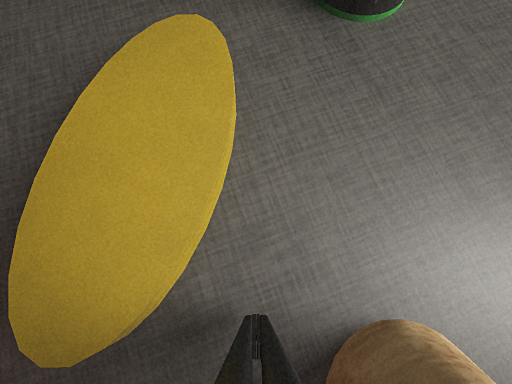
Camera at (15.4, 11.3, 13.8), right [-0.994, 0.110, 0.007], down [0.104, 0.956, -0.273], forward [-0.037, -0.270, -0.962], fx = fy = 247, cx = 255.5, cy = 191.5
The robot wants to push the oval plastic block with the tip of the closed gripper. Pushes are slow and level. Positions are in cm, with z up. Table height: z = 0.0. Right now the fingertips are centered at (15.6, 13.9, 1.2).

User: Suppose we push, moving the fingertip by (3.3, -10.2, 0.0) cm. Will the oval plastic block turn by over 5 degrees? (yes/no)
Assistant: yes

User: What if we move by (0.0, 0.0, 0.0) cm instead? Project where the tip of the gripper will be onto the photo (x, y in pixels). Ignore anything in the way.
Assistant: (256, 320)

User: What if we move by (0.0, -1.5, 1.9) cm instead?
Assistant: (252, 291)

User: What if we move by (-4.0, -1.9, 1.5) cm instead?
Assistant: (343, 269)

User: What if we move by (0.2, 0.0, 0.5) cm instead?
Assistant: (252, 323)
